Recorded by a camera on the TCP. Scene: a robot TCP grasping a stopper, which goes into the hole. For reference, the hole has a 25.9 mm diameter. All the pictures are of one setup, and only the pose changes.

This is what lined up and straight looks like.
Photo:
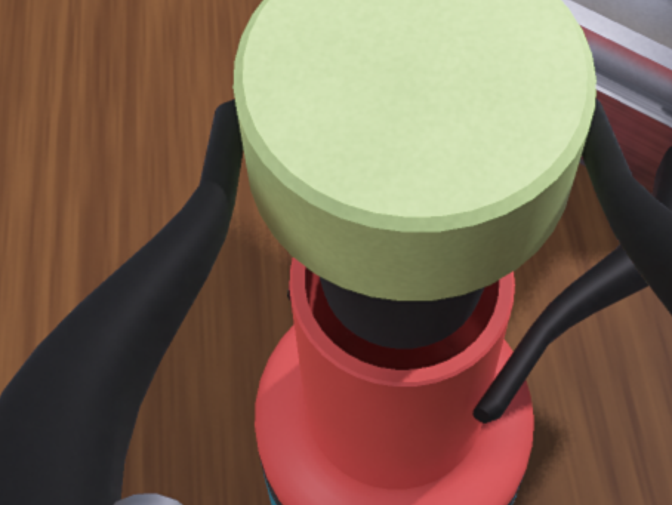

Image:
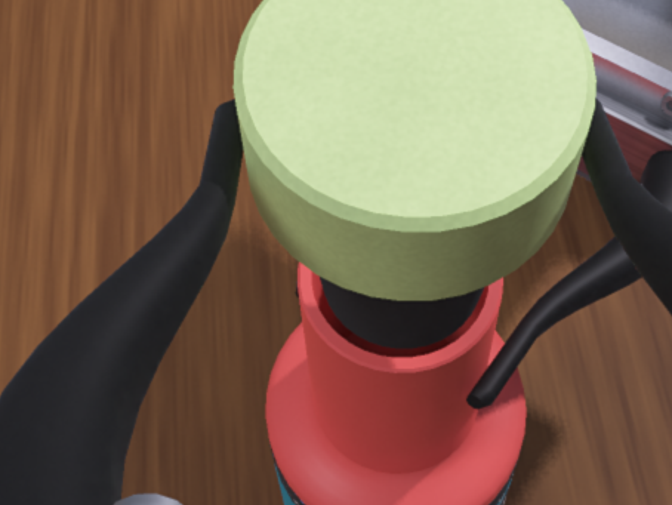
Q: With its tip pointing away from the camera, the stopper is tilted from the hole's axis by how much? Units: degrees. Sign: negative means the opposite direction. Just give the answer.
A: 1

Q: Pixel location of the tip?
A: (402, 272)

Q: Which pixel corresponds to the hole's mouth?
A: (400, 273)
